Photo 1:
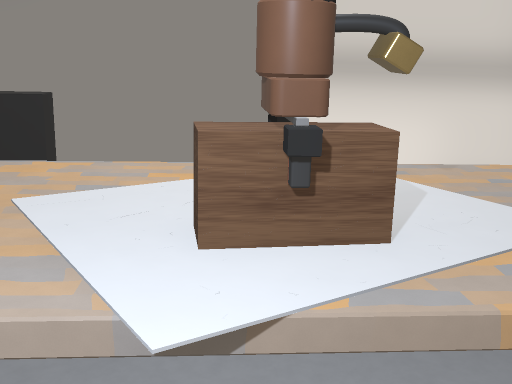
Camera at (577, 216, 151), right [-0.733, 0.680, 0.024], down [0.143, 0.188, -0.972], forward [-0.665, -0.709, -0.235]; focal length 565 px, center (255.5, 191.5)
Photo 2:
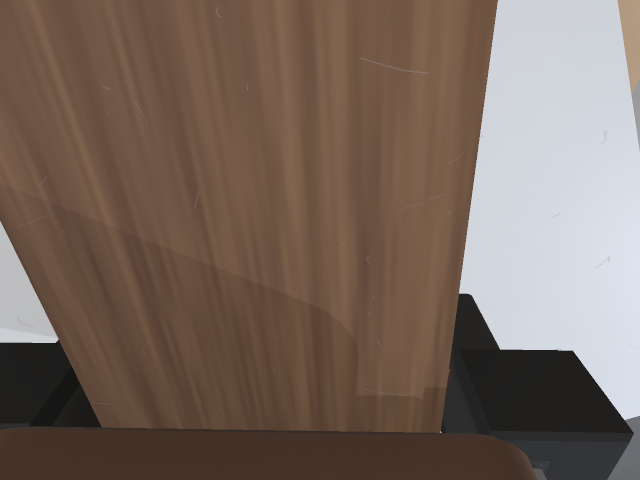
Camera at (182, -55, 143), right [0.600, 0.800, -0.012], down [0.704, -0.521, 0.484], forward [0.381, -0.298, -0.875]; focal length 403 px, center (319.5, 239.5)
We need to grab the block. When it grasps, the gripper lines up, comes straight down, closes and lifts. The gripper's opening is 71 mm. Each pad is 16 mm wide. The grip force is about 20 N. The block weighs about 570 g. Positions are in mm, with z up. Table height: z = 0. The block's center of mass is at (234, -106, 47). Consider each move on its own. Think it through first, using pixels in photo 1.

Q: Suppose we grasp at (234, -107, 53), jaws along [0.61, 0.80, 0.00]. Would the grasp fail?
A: Open fingertips: (284, 166) and (297, 184)
Their height above the table: 53 mm
Way in: clear.
The fingers overlap it by 41 mm from their tips.
Width at the pads: 63 mm
Once gripped, the pads press on it head-on.
Weight: about 570 g
Center of mass: (290, 181), 2 mm horizontally from the middle of where it's gripped
The pads can hold that.
Answer: No

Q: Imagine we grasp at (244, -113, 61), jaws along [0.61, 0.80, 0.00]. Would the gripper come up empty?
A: Open fingertips: (271, 157) and (282, 173)
Their height above the table: 61 mm
Way in: clear.
The fingers overlap it by 33 mm from their tips.
Width at the pads: 63 mm
Once gripped, the pads press on it head-on.
Weight: about 570 g
Center of mass: (290, 181), 13 mm horizontally from the middle of where it's gripped
The pads can hold that.
Answer: No

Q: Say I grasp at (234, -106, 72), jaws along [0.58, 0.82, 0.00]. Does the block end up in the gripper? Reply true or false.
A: Open fingertips: (284, 146) and (300, 160)
Their height above the table: 72 mm
Way in: clear.
The fingers overlap it by 22 mm from their tips.
Width at the pads: 63 mm
Once gripped, the pads press on it head-on.
Weight: about 570 g
Center of mass: (290, 181), 1 mm horizontally from the middle of where it's gripped
The pads can hold that.
Answer: true

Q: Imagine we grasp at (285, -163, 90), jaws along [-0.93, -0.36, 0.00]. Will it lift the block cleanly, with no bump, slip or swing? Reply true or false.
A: Open fingertips: (179, 132) and (223, 124)
Their height above the table: 90 mm
Way in: clear.
The fingers overlap it by 4 mm from their tips.
They meet a corner or a slope.
That's too steep for friction to hold.
Answer: false

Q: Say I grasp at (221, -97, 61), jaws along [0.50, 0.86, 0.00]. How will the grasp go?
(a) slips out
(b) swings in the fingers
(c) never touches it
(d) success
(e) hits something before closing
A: Open fingertips: (297, 157) and (323, 173)
Their height above the table: 61 mm
Way in: clear.
The fingers overlap it by 33 mm from their tips.
Width at the pads: 63 mm
Once gripped, the pads press on it head-on.
Weight: about 570 g
Center of mass: (290, 181), 16 mm horizontally from the middle of where it's gripped
The pads can hold that.
Answer: d
